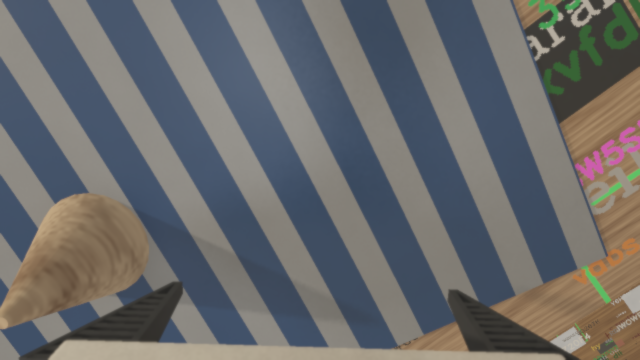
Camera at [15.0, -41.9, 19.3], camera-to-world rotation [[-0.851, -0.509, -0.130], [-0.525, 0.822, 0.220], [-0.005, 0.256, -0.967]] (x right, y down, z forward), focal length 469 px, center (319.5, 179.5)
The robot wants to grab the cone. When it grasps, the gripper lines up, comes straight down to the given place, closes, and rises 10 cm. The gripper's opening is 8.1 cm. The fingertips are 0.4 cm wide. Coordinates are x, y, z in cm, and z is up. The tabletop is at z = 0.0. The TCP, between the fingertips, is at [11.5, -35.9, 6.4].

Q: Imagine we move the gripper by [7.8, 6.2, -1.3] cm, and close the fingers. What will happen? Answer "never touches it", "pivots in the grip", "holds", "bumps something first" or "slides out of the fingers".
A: holds
